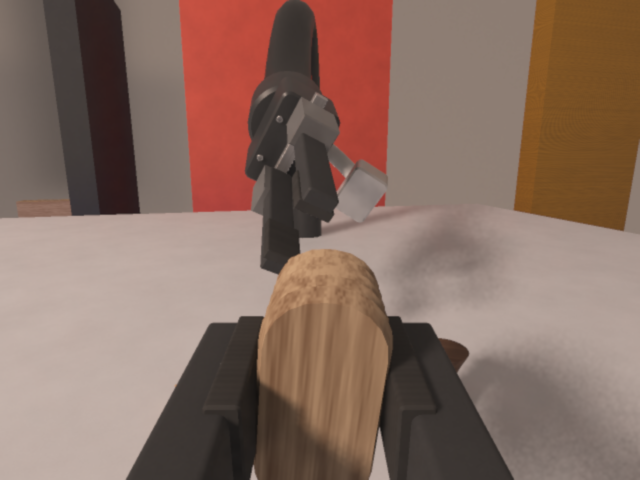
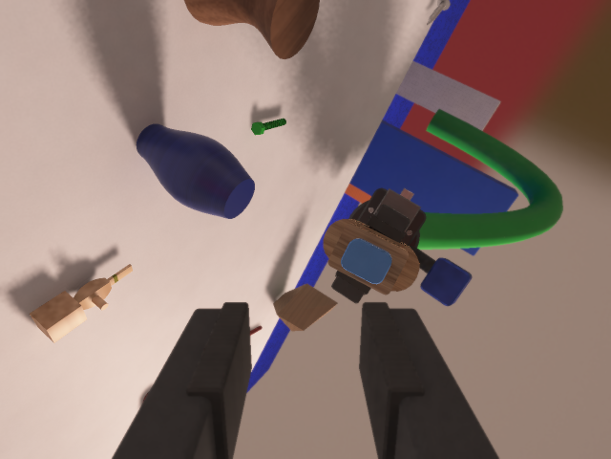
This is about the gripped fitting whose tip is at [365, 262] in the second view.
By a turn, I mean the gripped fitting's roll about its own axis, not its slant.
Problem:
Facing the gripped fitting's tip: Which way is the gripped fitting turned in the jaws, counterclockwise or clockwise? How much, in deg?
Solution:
Counterclockwise, 5 degrees
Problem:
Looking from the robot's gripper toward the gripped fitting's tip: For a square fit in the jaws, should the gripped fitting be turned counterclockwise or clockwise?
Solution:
Counterclockwise
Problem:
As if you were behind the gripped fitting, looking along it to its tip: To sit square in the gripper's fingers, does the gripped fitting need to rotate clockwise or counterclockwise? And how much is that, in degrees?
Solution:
Counterclockwise, 5 degrees
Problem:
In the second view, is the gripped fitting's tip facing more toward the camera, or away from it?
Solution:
Toward
